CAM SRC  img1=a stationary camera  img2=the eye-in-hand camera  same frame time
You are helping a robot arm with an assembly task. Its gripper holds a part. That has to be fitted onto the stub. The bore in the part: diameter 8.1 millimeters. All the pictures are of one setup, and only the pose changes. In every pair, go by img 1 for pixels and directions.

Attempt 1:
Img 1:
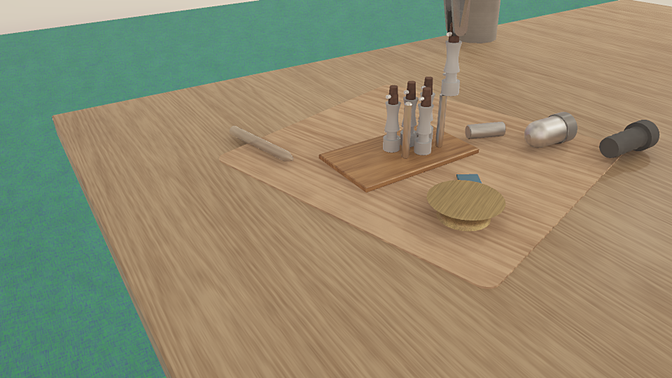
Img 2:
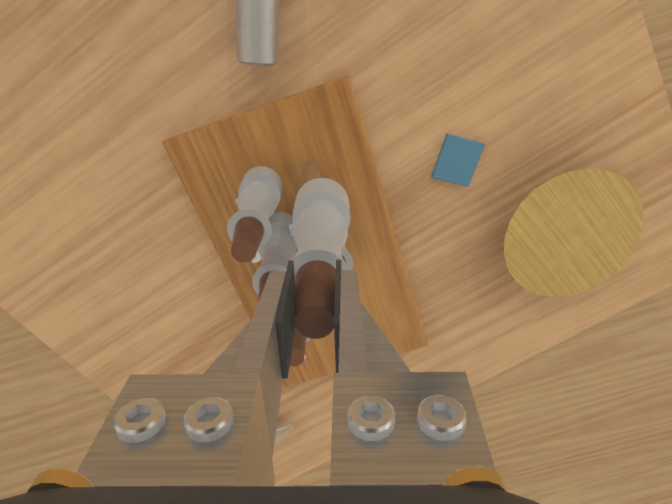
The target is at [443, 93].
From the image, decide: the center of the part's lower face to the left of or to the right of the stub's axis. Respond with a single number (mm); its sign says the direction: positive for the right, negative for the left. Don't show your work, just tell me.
5.9
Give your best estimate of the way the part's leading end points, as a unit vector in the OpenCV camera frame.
[0.03, 0.88, 0.47]
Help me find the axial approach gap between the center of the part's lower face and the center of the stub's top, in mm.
0.5 mm

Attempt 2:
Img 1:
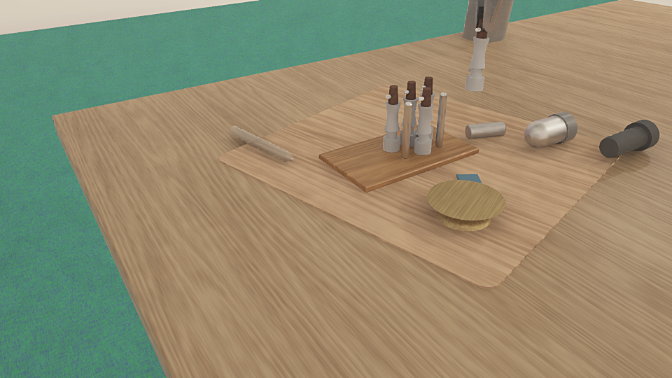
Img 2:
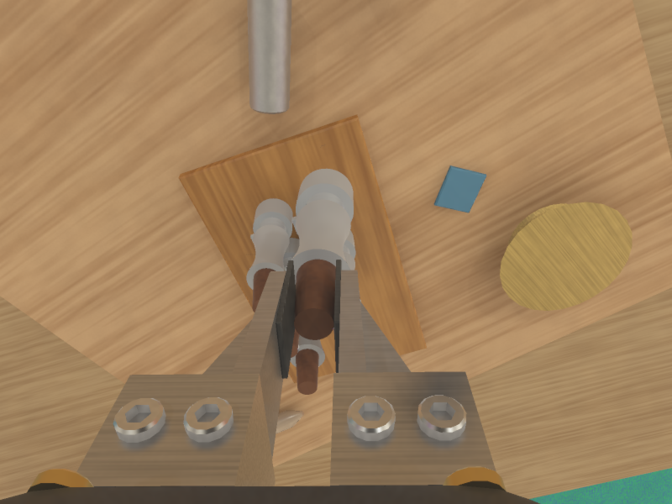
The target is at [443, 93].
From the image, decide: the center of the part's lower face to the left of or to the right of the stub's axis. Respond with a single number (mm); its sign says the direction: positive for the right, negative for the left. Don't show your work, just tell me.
28.0
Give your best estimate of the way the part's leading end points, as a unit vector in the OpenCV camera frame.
[-0.04, 0.90, 0.43]
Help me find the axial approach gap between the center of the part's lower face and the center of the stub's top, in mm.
1.0 mm

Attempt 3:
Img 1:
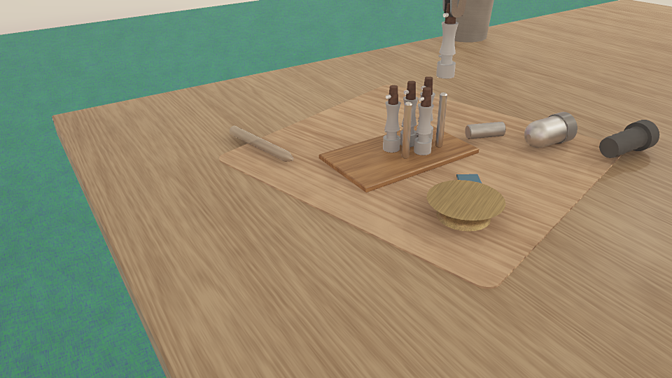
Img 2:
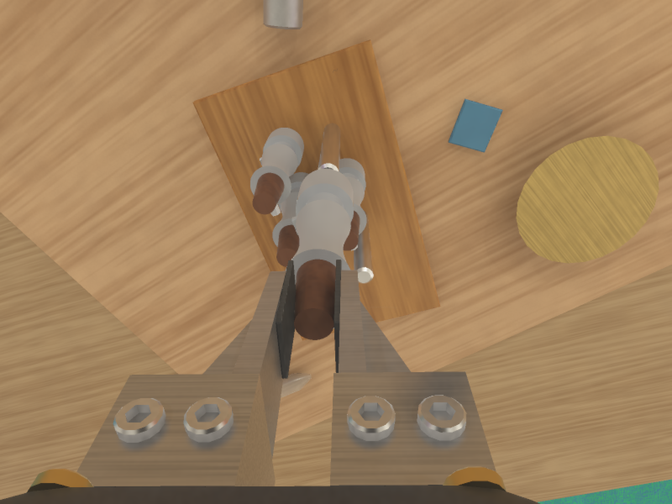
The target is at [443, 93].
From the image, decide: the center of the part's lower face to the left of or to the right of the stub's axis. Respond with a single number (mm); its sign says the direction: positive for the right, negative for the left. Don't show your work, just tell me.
0.0
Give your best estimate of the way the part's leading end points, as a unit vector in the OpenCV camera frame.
[0.02, 0.86, 0.51]
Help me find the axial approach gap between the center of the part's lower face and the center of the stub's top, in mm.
17.5 mm

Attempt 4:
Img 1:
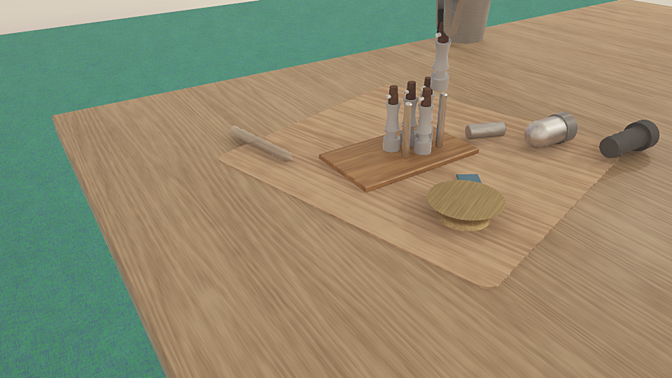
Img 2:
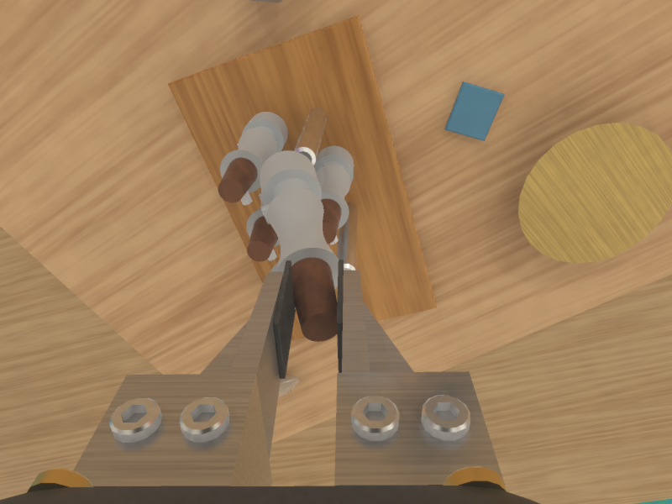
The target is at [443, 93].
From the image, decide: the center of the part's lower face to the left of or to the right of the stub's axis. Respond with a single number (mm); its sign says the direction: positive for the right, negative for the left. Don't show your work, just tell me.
-4.9
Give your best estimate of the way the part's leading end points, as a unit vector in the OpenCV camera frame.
[0.06, 0.71, 0.70]
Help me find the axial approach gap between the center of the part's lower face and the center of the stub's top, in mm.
5.6 mm

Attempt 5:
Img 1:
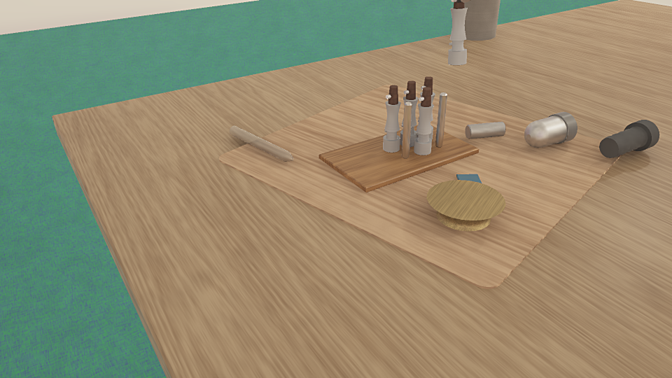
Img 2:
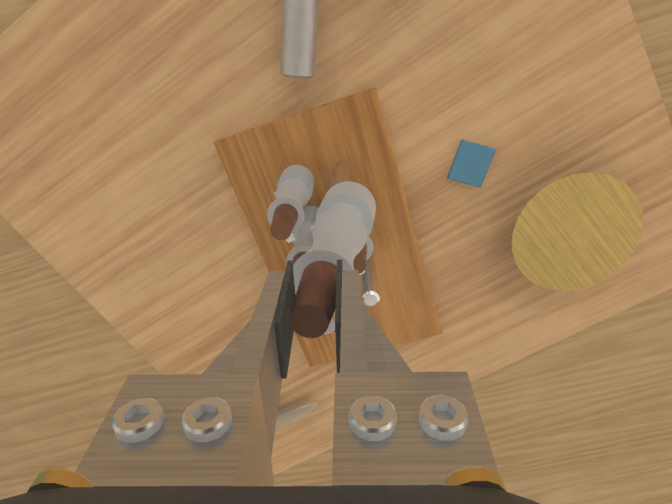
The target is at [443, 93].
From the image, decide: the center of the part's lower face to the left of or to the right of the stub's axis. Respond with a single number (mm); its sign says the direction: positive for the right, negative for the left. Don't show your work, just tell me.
9.9
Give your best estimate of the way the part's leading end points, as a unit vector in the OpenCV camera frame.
[0.06, 0.91, 0.40]
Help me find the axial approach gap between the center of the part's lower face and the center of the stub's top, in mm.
29.5 mm
